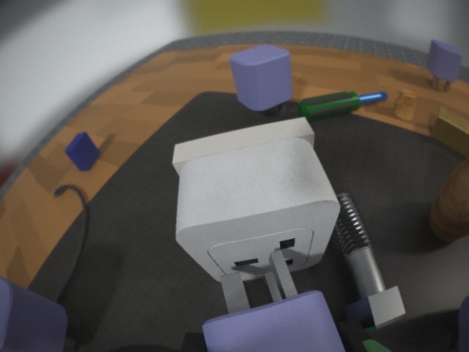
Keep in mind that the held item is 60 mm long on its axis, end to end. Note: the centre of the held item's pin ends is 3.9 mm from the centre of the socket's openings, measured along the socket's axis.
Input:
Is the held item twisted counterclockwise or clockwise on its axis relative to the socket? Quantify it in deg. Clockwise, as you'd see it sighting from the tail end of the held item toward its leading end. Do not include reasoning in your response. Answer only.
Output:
Clockwise, 11°

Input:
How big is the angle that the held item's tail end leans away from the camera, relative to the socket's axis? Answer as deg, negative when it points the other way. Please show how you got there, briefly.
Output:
If it were straight, the held item would be seen about 72° from end-on
It's seen about 71° from end-on
Its tail end leans 72 - 71 = 1° closer to the camera, so its leading end points farther from the camera
Answer: -1

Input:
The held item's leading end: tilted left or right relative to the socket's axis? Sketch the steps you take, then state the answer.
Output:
Leading end at (248, 270)
30 mm back along its center line: (269, 341)
If it were straight, that would be at (258, 344)
The difference has a component of 11.5 px right
At about 2.8 px/mm, that's 11.5 / 2.8 = 4.1 mm
Its tail end leans asin(4.1 / 30) = 8° that way, so its leading end points left
Answer: Left

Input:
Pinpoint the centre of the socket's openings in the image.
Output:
(264, 259)

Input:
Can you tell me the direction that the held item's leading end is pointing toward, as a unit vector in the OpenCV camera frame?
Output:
[-0.24, -0.71, 0.66]

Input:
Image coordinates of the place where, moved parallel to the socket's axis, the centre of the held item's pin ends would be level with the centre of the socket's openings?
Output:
(246, 262)
